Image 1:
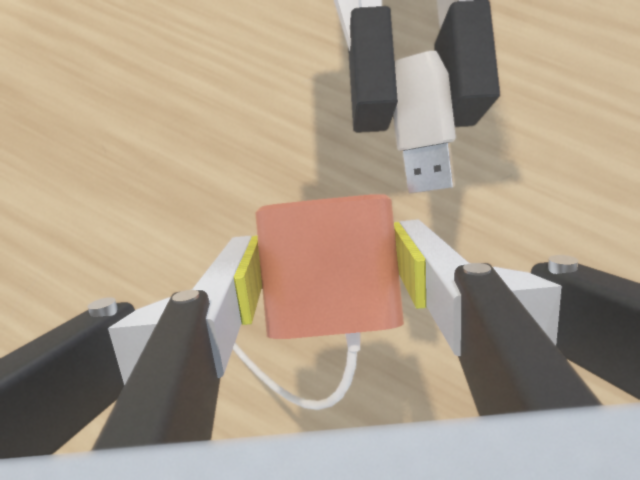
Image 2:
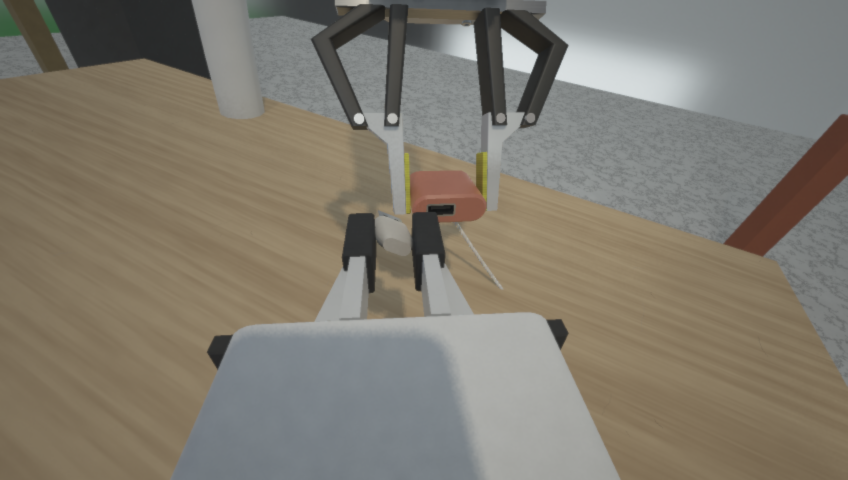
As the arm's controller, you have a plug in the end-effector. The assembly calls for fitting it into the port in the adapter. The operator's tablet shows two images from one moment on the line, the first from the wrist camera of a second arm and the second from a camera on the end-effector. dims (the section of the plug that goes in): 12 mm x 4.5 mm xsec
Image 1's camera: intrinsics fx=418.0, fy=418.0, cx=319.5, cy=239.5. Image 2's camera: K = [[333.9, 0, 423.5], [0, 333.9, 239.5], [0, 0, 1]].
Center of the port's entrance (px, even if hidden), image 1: (339, 200)
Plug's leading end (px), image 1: (431, 190)
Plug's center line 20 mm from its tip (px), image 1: (422, 116)
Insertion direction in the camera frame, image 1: [0.10, 1.00, -0.02]
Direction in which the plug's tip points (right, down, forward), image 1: [0.16, 0.98, 0.15]
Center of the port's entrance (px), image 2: (441, 210)
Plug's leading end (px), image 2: (387, 218)
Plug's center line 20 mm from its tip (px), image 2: (392, 233)
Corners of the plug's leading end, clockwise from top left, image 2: (377, 209), (401, 219), (397, 227), (374, 218)
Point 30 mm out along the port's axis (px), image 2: (454, 242)
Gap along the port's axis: 1 mm
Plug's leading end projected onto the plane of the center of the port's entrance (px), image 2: (387, 218)
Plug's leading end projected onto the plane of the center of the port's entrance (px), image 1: (431, 192)
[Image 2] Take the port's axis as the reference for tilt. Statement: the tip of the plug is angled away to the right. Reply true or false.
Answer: false
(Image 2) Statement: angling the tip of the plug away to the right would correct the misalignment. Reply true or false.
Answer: true
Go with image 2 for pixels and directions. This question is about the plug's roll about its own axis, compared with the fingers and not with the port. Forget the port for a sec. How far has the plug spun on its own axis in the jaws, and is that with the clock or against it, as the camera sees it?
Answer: 25.1 degrees with the clock
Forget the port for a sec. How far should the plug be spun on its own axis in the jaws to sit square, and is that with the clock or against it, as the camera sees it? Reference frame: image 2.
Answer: 25.1 degrees against the clock
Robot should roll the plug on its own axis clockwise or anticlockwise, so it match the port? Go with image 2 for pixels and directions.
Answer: anticlockwise
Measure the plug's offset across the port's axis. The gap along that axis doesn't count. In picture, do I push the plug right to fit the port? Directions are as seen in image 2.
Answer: Yes
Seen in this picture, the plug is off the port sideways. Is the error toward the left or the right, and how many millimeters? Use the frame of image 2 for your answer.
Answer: Toward the left, 25 mm
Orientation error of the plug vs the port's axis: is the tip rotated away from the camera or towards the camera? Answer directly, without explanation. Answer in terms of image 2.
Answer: Away
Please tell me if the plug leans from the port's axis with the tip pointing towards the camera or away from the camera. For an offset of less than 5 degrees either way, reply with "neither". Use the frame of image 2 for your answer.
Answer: Away
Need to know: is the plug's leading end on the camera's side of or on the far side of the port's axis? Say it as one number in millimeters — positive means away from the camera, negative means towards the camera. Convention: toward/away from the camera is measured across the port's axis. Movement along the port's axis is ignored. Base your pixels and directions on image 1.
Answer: 7
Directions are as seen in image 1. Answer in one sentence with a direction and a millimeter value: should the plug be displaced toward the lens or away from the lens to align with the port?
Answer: It should be displaced 7 mm toward the lens.
